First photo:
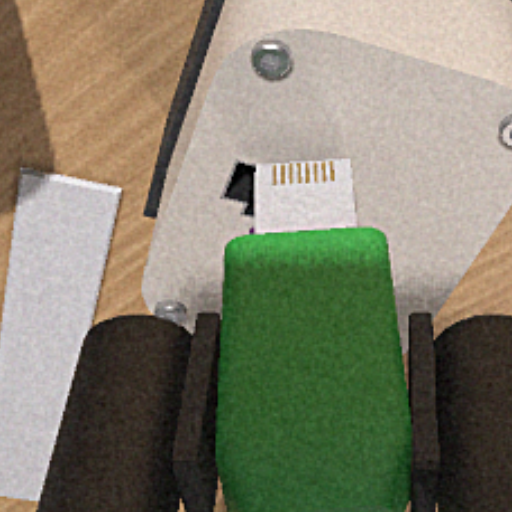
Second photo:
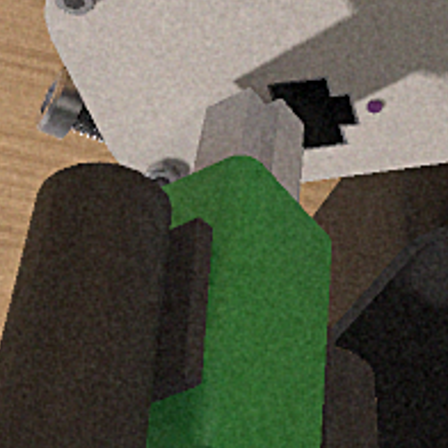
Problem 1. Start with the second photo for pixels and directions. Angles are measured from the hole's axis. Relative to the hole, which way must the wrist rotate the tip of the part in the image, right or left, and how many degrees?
Left, 3.5 degrees
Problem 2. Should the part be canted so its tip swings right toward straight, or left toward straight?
Left
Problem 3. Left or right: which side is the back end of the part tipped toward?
Left
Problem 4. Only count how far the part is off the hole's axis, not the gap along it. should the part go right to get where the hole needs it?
yes
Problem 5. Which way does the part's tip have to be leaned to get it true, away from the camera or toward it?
Toward
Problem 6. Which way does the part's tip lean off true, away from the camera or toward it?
Away
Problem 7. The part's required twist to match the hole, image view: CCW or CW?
CW
